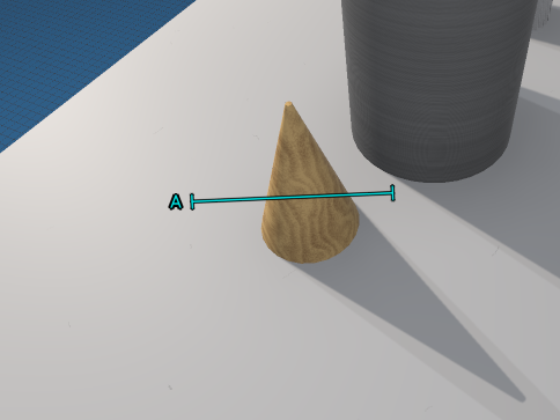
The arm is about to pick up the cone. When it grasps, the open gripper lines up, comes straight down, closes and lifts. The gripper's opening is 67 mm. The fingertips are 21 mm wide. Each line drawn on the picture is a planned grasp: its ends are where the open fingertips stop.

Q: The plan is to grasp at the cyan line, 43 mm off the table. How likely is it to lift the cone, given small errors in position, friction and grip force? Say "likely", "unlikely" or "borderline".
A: unlikely
